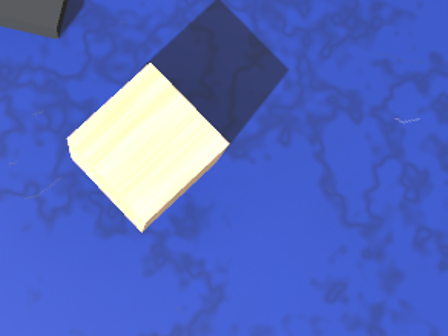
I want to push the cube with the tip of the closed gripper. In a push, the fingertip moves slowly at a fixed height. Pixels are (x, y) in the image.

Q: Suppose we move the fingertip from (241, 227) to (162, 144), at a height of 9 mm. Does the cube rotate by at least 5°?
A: Yes
